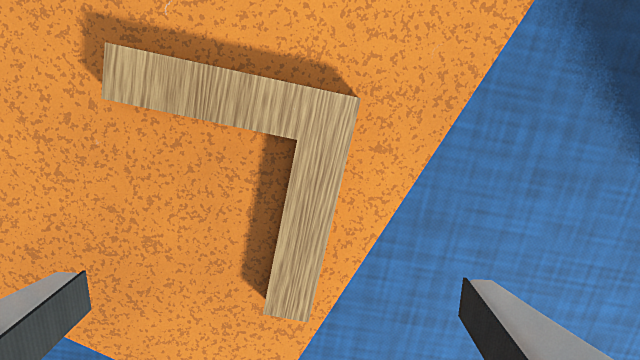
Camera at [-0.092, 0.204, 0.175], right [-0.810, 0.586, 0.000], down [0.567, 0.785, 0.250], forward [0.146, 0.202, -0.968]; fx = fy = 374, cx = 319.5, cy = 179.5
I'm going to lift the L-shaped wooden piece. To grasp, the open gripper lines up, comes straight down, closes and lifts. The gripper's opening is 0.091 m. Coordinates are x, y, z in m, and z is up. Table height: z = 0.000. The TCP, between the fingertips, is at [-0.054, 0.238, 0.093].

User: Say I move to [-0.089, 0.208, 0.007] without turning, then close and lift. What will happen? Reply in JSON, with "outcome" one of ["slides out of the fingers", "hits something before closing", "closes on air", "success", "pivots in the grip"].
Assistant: {"outcome": "hits something before closing"}

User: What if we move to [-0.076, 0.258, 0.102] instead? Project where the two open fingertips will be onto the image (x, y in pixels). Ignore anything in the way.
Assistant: [199, 325] and [604, 332]

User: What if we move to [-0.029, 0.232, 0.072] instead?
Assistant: [58, 281] and [355, 286]

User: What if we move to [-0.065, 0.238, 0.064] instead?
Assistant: [169, 222] and [456, 227]
